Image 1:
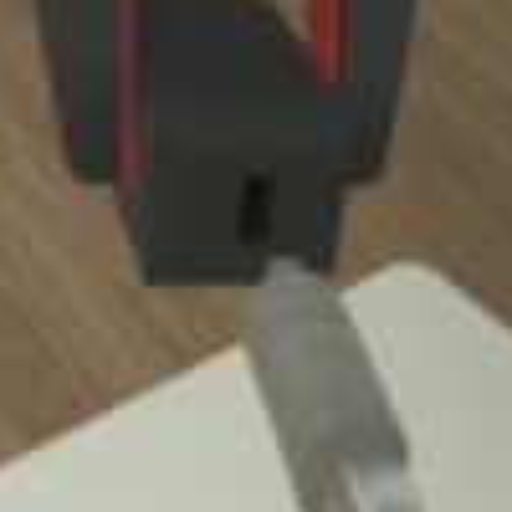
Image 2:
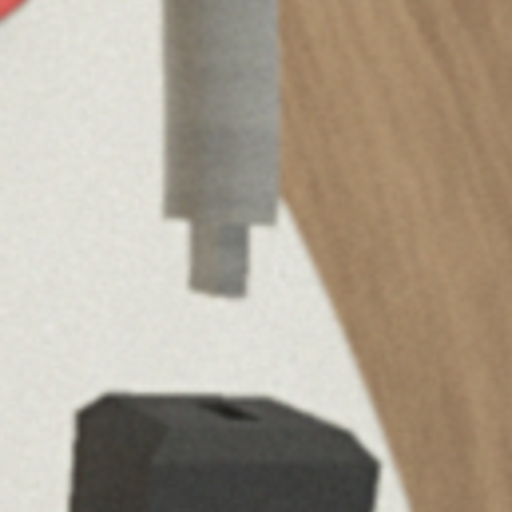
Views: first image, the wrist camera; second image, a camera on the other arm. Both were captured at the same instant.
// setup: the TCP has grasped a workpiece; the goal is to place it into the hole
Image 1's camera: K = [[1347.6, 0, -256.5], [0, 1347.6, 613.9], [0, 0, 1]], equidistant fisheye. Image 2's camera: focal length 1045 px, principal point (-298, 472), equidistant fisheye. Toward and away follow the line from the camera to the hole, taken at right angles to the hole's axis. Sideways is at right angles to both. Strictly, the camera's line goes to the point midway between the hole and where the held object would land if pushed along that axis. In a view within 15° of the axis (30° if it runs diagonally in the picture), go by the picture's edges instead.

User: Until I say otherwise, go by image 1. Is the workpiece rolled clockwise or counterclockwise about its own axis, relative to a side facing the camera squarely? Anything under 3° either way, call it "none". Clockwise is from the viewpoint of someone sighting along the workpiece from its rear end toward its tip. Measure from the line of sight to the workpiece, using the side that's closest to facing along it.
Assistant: clockwise
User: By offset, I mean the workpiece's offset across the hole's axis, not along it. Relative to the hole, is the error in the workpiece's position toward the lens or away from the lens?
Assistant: Away from the lens
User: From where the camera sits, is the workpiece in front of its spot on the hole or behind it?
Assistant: behind
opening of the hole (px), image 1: (256, 209)
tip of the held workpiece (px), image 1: (276, 287)
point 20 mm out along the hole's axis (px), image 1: (301, 308)
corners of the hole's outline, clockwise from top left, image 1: (243, 176), (276, 176), (268, 242), (236, 242)
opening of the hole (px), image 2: (226, 411)
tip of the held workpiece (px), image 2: (216, 295)
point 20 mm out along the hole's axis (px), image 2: (238, 196)
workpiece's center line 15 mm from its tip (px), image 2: (220, 138)
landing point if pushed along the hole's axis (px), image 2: (209, 403)
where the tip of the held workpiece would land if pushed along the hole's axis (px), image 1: (254, 237)
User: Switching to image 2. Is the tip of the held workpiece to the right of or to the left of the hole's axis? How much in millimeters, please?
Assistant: 2 mm left
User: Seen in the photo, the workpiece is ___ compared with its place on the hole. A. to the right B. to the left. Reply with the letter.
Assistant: B
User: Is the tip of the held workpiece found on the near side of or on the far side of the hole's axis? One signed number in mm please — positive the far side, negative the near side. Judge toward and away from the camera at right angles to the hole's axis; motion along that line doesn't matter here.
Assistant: 3
